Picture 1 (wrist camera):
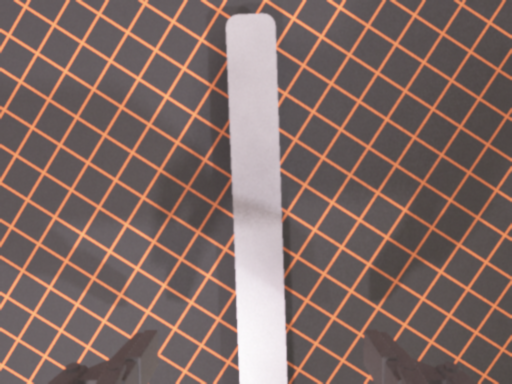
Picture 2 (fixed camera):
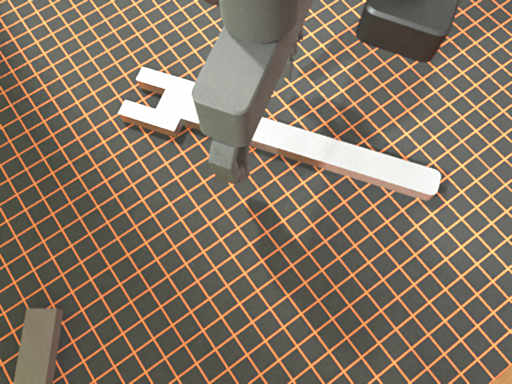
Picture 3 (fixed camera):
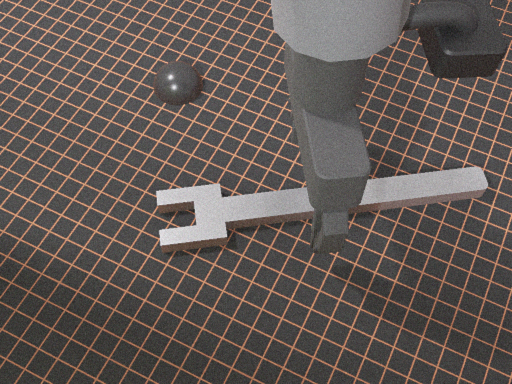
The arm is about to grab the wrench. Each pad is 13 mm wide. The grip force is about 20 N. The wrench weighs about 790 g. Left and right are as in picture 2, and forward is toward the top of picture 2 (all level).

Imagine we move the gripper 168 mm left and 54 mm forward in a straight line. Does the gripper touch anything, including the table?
No.
